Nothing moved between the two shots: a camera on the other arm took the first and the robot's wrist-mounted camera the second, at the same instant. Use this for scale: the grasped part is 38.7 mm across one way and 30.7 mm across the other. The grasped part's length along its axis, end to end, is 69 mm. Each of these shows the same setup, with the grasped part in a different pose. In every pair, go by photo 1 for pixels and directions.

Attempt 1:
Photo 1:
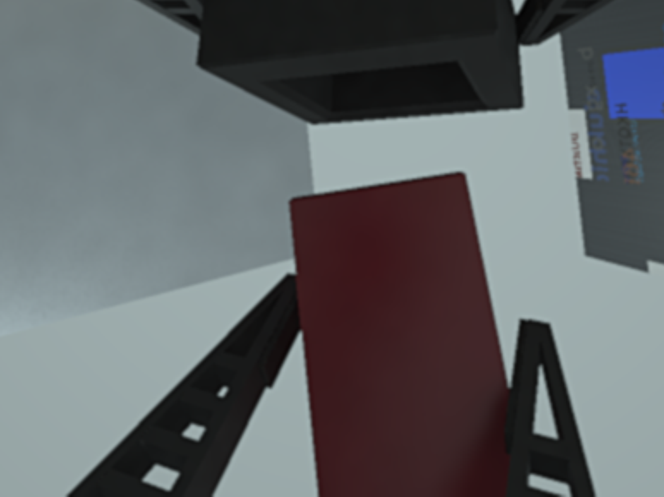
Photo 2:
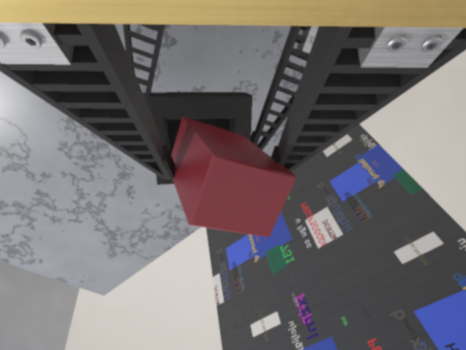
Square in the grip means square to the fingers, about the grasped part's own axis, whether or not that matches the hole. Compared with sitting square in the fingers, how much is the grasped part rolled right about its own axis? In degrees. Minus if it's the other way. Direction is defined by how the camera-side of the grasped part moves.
20
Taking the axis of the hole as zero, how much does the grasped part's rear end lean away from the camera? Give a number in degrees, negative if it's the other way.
0
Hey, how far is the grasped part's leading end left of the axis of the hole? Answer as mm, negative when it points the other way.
1.4

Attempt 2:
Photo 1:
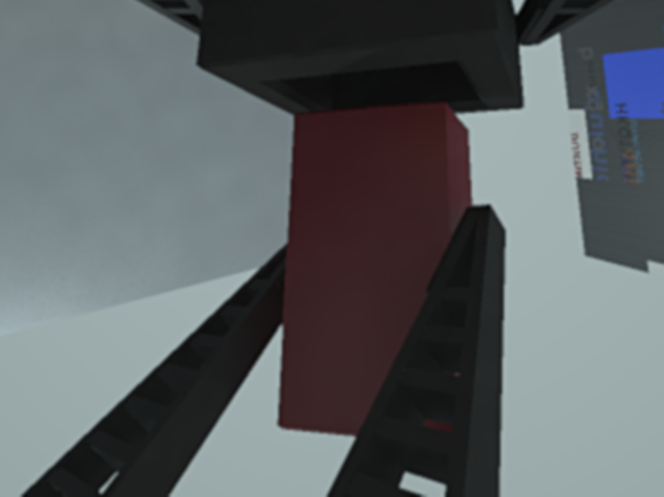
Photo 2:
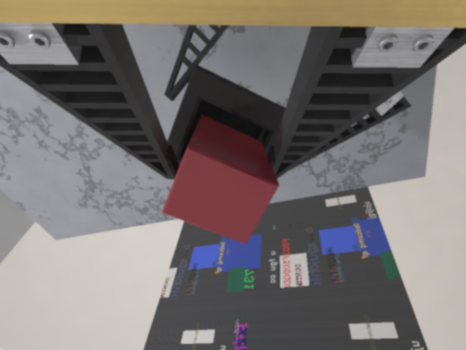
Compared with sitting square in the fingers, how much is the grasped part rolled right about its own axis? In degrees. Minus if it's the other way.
24
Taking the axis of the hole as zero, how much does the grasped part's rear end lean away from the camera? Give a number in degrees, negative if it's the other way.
0
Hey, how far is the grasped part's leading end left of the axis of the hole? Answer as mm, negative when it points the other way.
-0.9

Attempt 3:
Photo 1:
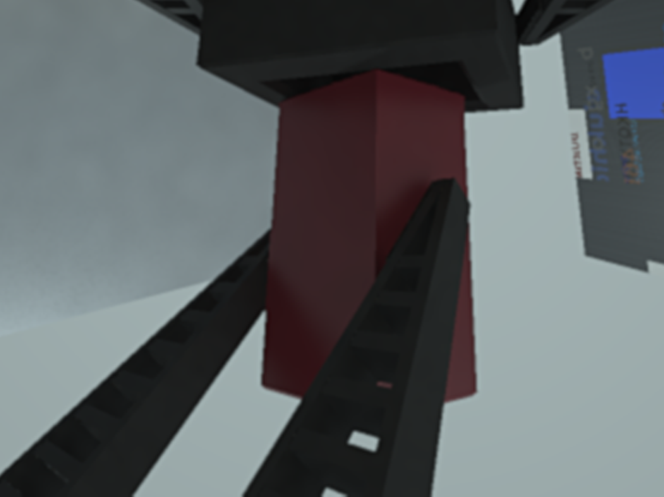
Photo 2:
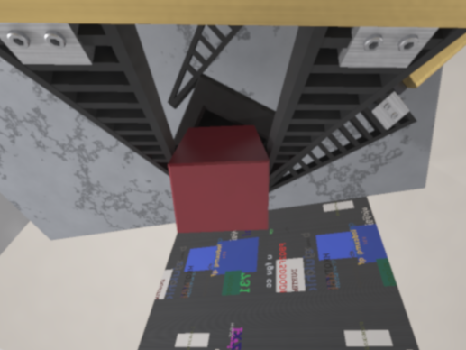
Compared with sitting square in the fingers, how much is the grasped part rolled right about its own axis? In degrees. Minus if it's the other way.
-3
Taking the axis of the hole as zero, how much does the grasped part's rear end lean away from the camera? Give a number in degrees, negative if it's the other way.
0
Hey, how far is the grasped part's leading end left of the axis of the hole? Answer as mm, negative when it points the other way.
3.5

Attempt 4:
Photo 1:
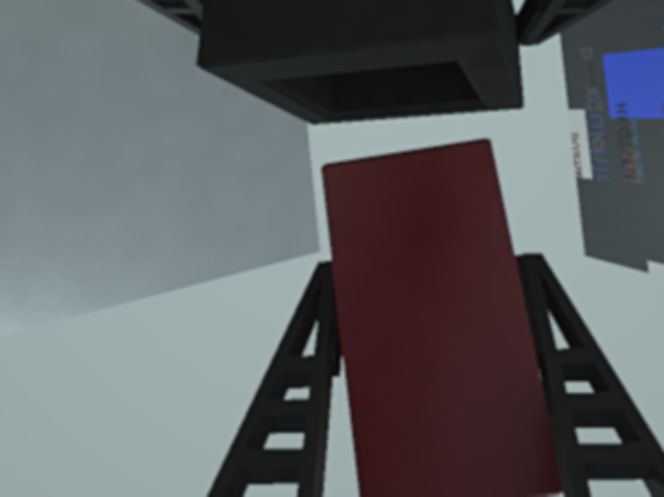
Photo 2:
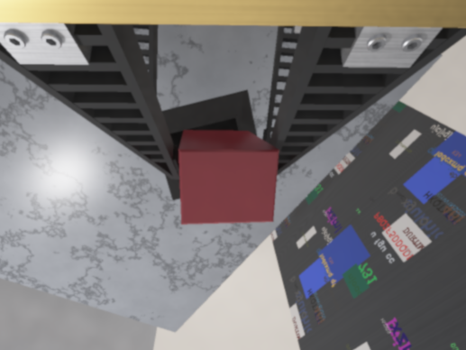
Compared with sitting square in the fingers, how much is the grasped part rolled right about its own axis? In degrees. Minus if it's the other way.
1
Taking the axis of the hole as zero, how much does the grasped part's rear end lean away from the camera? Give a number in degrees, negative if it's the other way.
2
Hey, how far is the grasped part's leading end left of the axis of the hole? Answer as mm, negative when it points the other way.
-6.1

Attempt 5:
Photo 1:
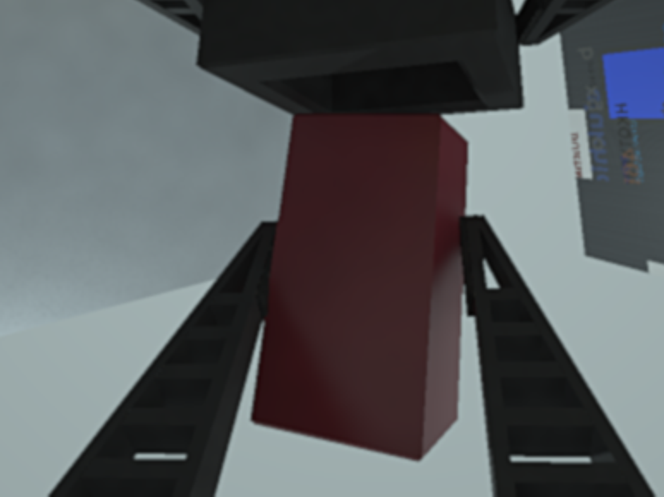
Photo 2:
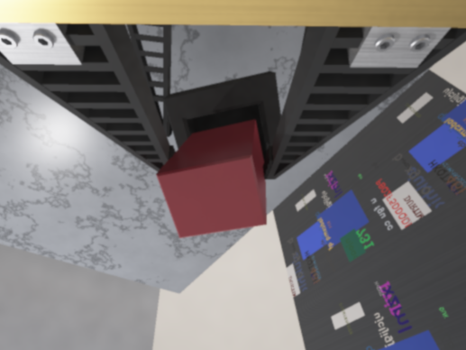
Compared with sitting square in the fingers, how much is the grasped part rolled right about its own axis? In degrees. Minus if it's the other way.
-14
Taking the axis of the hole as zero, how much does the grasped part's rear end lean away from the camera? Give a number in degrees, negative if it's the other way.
1
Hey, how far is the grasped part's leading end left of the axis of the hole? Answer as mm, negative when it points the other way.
-0.6
